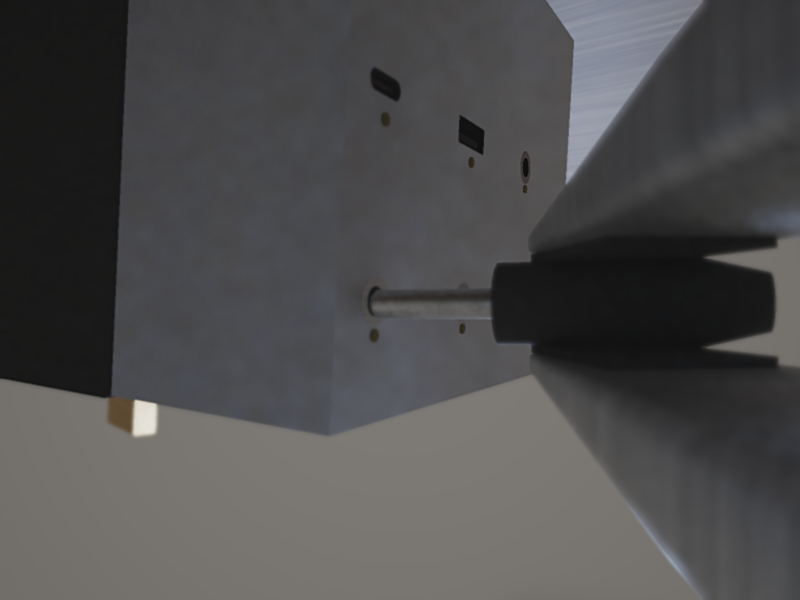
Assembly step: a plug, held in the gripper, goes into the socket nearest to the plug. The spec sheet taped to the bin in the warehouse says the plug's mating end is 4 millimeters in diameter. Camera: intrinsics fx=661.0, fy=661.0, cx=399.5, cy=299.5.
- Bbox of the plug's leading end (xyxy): [370, 294, 377, 313]
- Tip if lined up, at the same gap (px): [384, 301]
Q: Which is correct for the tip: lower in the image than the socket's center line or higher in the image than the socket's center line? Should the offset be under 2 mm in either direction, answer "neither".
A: neither
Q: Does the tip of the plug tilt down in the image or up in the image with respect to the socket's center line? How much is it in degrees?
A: Down, 4°
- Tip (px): [373, 304]
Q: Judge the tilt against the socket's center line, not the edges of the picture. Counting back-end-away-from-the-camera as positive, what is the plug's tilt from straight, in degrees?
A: 8 degrees
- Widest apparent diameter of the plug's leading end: 20 px
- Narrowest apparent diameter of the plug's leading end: 7 px
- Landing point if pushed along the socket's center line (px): [364, 303]
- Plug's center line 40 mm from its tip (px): [679, 302]
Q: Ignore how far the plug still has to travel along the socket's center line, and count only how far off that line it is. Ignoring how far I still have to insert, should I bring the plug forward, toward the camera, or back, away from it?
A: I should bring it back.
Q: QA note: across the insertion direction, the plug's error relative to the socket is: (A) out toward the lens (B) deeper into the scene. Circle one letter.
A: A
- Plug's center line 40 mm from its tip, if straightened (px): [677, 324]
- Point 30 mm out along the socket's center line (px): [580, 314]
